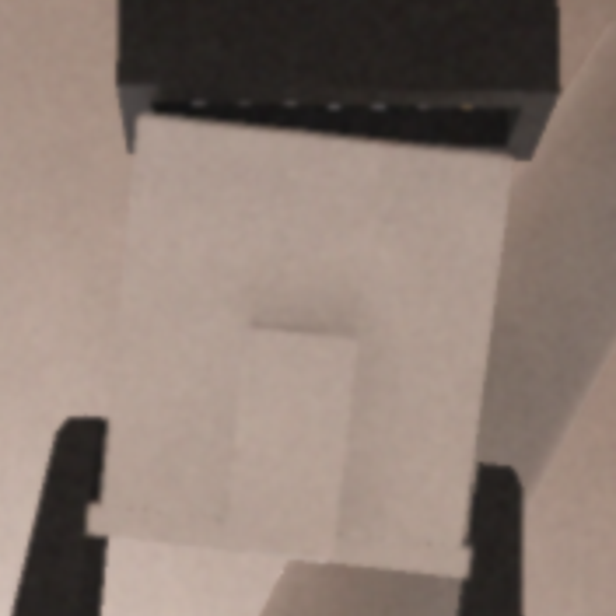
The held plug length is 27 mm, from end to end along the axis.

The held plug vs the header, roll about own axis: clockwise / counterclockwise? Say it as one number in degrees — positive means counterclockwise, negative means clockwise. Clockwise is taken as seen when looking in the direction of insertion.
2
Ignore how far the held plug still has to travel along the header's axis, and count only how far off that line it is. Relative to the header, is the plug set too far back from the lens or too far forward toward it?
Too far forward toward the lens, 2 mm.
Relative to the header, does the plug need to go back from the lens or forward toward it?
Back from the lens, 2 mm.
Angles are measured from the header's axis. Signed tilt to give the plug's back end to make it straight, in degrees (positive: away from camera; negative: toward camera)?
-17°
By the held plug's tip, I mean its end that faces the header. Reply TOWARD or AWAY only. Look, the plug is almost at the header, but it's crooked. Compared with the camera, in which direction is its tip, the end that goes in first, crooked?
TOWARD
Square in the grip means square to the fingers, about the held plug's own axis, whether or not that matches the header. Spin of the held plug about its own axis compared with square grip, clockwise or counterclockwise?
Clockwise
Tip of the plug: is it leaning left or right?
Right.
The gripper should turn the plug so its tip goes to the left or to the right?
So the tip goes to the left.
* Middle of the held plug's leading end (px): (326, 140)
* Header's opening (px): (334, 125)
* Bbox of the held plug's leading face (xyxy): [138, 112, 514, 167]
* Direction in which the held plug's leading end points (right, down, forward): [0.11, -0.98, -0.16]
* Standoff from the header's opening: 2 mm
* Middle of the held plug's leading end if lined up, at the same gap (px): (334, 156)
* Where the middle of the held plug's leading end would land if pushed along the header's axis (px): (326, 108)
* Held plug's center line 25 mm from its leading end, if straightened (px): (326, 517)
